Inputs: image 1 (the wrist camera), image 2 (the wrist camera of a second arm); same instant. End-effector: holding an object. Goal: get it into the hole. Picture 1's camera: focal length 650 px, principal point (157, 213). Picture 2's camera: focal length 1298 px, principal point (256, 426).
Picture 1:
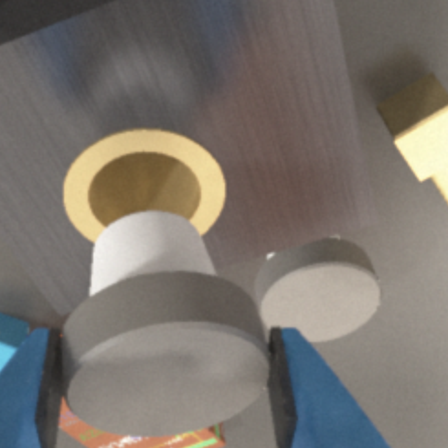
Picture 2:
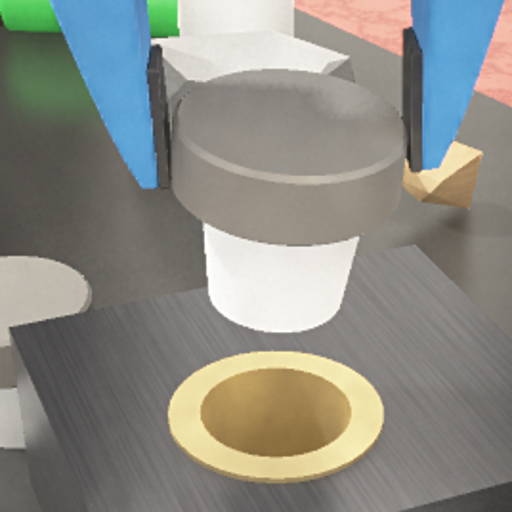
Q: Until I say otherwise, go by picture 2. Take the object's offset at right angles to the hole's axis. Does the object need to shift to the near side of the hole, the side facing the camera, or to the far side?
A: near
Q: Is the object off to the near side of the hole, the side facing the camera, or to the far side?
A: far
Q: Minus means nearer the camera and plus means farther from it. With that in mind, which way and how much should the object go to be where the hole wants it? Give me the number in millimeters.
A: -4.8 mm
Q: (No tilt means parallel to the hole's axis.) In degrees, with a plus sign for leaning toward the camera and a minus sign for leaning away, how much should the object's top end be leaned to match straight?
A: -3°
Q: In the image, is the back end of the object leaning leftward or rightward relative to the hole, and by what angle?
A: Rightward, 4°
